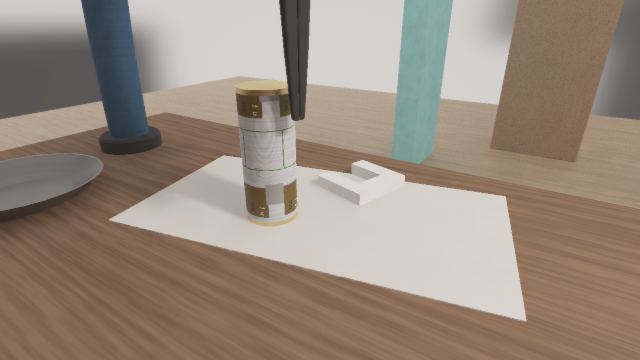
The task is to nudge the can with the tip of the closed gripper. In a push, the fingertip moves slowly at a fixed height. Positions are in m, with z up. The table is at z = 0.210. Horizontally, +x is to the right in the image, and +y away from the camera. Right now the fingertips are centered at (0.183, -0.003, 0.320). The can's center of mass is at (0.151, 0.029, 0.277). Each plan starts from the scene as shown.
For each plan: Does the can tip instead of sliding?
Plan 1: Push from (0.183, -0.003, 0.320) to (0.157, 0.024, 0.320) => Yes.
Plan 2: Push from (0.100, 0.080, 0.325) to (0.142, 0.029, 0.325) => Yes.
